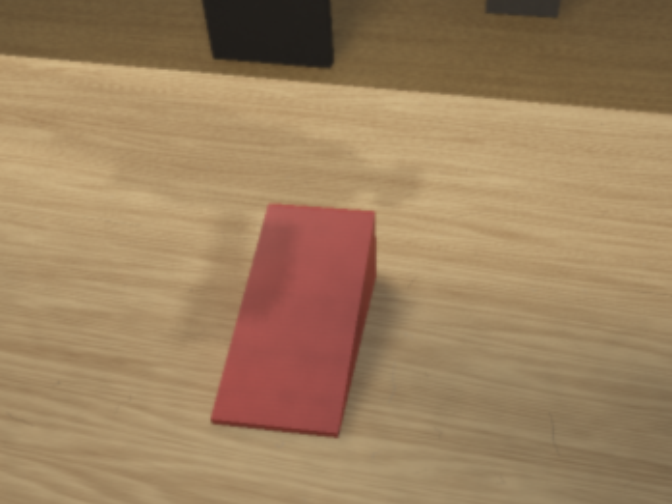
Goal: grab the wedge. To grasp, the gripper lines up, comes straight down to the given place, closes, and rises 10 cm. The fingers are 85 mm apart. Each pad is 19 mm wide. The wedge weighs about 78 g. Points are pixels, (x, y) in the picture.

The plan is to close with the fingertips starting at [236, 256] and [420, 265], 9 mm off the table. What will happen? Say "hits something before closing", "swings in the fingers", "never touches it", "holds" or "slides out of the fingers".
holds
